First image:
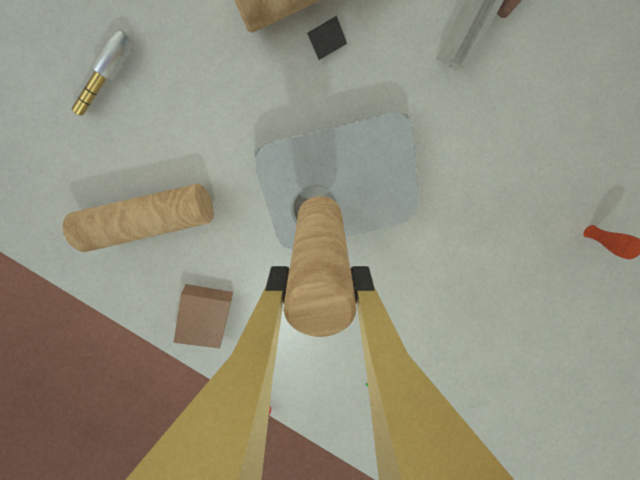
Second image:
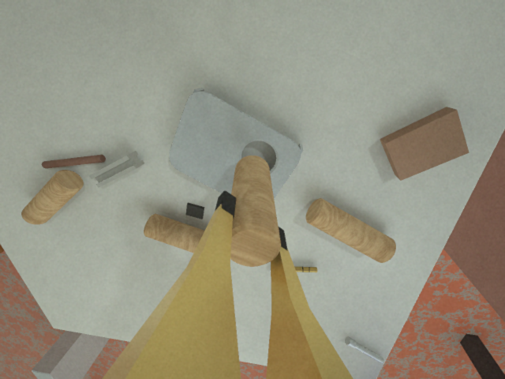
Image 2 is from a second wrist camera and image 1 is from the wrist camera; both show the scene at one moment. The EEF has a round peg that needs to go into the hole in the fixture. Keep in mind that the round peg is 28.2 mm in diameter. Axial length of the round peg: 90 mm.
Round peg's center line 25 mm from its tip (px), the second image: (252, 185)
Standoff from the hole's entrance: 22.0 mm
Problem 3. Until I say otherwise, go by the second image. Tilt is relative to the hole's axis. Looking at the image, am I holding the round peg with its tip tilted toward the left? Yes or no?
Yes
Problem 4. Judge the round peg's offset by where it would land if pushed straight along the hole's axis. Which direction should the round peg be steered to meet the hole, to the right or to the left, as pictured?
It should be steered to the right.
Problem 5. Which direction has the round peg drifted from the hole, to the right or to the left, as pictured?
It has drifted to the left.
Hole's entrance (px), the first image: (315, 209)
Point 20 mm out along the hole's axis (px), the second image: (255, 166)
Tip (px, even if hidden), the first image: (320, 215)
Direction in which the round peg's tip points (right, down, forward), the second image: [0.00, -0.49, 0.87]
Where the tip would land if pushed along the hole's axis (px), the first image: (315, 204)
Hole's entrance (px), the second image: (258, 158)
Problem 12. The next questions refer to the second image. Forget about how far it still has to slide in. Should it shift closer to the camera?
Yes
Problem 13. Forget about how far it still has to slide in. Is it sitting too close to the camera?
No
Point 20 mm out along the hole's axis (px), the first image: (319, 219)
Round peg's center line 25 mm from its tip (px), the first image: (320, 233)
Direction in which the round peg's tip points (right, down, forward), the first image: [0.00, -0.49, 0.87]
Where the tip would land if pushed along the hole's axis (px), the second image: (255, 161)
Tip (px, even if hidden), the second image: (252, 170)
